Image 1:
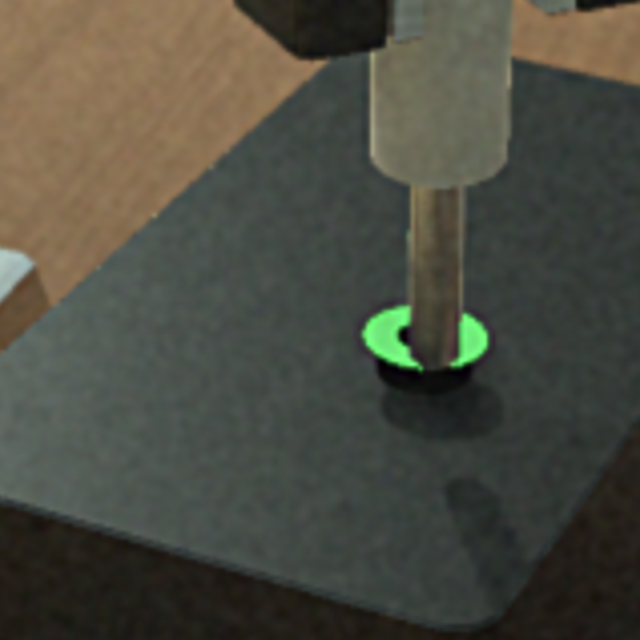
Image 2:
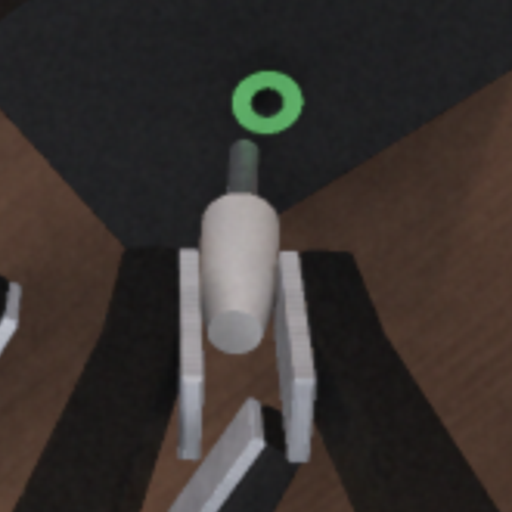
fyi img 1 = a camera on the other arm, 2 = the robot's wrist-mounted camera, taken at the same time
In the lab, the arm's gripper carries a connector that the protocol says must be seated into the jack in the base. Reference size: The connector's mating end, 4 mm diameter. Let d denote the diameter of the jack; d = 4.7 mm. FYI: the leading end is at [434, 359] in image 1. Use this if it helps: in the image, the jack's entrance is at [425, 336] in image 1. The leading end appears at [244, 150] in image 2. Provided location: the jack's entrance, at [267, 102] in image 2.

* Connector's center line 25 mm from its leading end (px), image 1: [440, 66]
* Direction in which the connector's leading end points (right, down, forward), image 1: [-0.01, 0.80, 0.60]
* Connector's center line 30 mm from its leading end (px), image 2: [237, 281]
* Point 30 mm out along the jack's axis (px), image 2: [281, 218]
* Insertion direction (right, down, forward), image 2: [0.00, -0.47, 0.88]
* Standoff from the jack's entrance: 2 mm
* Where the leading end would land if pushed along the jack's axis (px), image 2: [243, 142]
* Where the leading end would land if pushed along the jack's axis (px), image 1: [432, 383]
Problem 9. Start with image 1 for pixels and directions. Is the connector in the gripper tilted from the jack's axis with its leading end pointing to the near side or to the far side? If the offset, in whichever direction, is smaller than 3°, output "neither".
Far side
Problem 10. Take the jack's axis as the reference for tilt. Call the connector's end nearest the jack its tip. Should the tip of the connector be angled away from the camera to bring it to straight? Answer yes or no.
no
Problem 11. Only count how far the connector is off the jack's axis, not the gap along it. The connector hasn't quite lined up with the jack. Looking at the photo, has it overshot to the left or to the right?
It has overshot to the right.
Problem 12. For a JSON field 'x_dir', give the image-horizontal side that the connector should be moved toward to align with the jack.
left
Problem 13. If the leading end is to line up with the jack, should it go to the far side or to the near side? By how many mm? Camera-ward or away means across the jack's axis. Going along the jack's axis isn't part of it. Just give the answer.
Far side, 7 mm
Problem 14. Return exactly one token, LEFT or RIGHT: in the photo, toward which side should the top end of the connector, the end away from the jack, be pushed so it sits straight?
RIGHT
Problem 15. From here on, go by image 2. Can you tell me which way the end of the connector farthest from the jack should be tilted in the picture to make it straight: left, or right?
Right
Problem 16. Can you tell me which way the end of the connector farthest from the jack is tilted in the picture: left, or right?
Left
